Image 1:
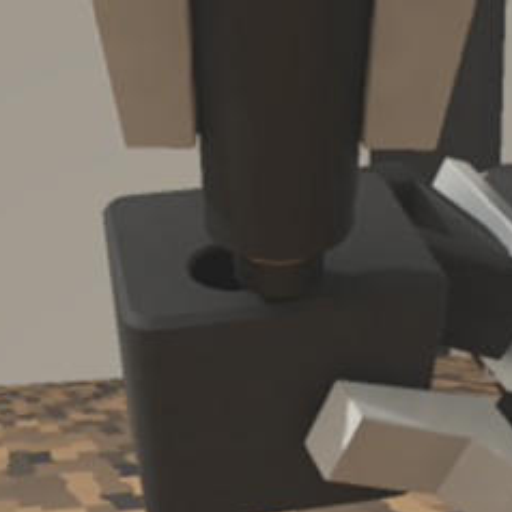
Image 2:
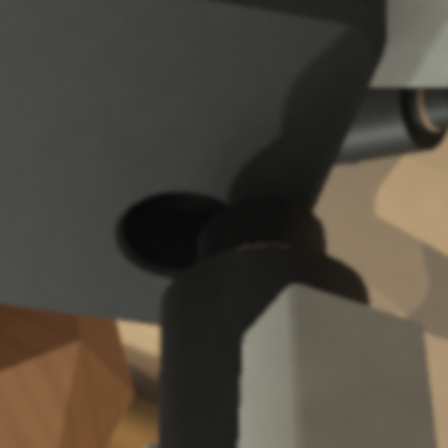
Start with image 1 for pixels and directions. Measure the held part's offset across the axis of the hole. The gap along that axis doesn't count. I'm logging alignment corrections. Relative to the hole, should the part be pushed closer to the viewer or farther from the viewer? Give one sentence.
It should be pushed farther from the viewer.

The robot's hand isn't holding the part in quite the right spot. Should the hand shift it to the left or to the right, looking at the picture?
It should shift it to the left.

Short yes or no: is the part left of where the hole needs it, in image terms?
No

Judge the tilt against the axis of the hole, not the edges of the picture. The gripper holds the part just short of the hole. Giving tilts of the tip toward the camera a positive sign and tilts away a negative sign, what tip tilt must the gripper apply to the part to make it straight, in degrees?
+4°
